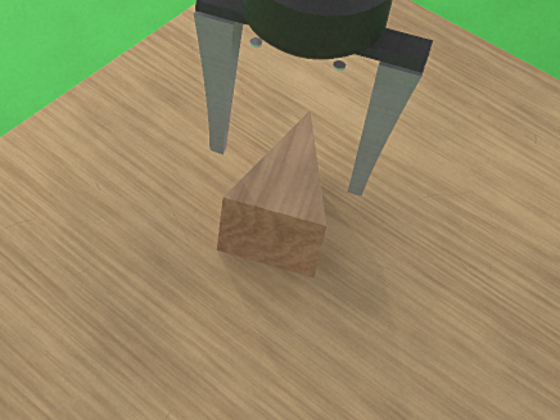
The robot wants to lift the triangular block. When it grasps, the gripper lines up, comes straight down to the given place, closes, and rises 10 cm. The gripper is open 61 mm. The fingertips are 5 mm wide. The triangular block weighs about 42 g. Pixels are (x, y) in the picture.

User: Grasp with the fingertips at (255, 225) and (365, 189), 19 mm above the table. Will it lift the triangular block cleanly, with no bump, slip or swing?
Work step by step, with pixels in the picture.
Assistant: Way in: a finger hits the triangular block at (248, 197).
Answer: No.
